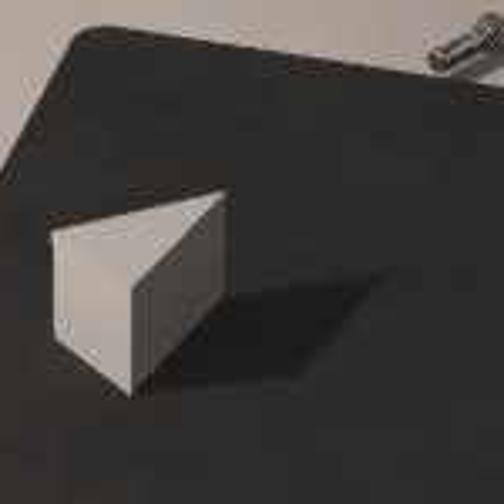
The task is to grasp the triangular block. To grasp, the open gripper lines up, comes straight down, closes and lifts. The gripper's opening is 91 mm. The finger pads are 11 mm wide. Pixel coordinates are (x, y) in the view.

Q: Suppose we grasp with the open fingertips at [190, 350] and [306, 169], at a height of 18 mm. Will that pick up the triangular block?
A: No.
